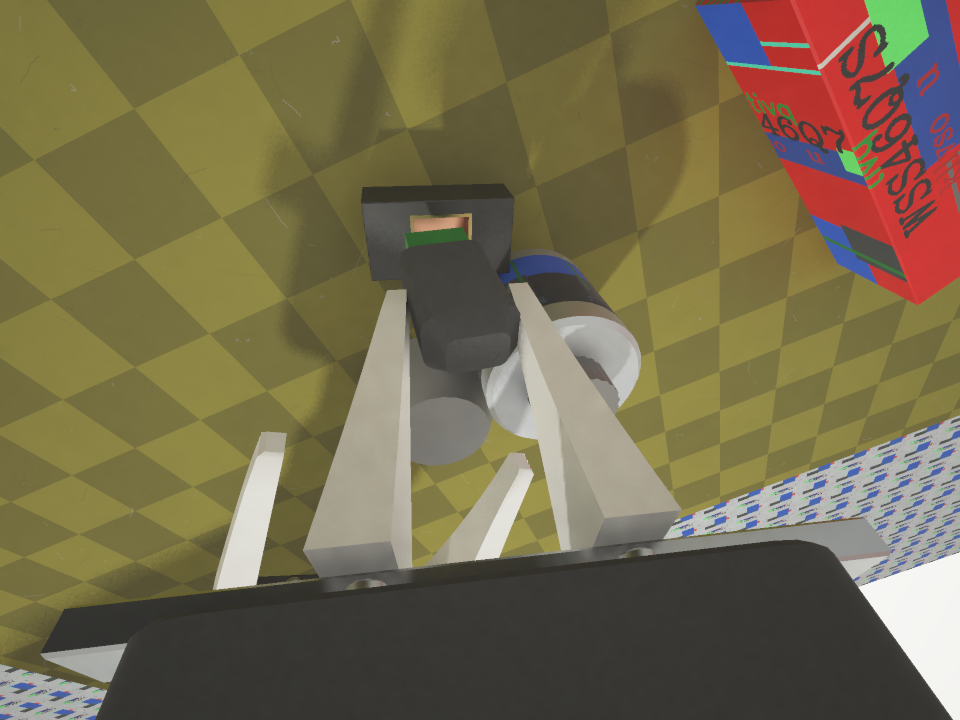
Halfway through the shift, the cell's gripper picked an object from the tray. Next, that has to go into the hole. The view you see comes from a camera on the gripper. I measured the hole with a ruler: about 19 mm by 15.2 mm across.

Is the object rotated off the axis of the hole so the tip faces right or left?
Left
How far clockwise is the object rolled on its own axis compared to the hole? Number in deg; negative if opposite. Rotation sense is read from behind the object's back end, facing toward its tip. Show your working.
Across its tip, its midline runs from [406, 254] to [462, 247]
Matched to the hole, that would run from [406, 253] to [462, 248]
So it's rolled about 1° counterclockwise
=> -1
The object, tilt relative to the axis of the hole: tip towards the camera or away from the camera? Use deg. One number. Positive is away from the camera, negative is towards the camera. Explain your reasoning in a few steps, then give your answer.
If it were straight, the object would be seen about 24° from end-on
It's seen about 30° from end-on
Its back end leans 30 - 24 = 6° away from the camera, so its tip points towards the camera
=> -6
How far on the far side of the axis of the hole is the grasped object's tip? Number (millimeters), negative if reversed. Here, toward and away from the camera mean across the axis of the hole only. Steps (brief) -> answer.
Tip at [434, 250], hole at [442, 239]
Gap along the axis ≈ 13.4 mm
Pushed straight in, it lands at [431, 235]
Its miss has a component of 6.5 px towards the camera
Scale that way ≈ 2.74 px/mm
Offset = 6.5 / 2.74 = 2.4 mm
=> -2.4
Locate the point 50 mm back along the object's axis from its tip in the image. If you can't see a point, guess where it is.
[476, 348]
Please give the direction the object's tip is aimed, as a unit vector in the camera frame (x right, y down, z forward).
[-0.28, -0.66, 0.70]
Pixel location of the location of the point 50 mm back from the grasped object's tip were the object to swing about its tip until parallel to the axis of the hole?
[455, 336]
